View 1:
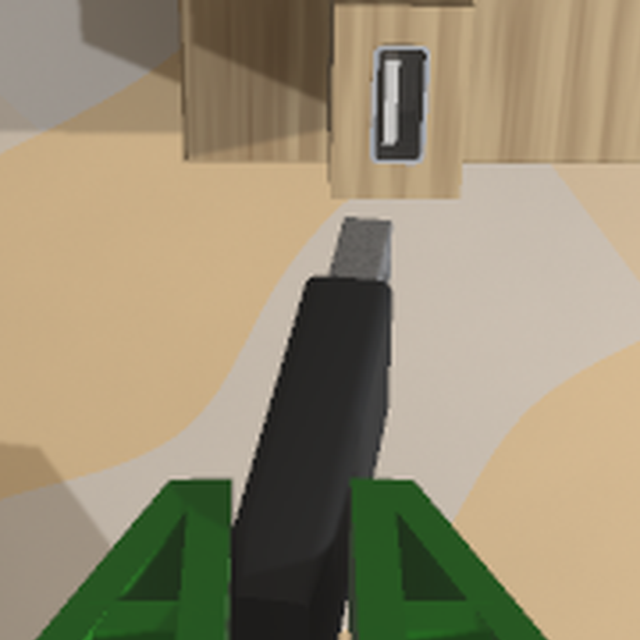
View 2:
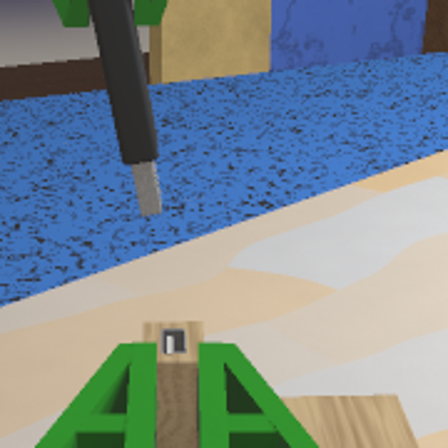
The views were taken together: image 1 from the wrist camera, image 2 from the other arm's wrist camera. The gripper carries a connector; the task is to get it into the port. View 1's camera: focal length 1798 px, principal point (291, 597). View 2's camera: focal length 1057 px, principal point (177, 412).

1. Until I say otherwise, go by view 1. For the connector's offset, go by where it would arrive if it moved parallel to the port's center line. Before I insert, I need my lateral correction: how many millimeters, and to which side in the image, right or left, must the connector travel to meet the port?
4.7 mm, right

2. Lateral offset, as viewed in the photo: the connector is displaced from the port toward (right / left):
Left

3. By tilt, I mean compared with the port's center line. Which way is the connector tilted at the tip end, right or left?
Right

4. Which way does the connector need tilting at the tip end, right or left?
Left

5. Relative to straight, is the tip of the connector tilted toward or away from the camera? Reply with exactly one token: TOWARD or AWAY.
TOWARD

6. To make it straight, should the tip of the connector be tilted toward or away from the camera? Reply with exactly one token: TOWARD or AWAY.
AWAY

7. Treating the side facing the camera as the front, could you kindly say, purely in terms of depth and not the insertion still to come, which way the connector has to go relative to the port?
Toward the front
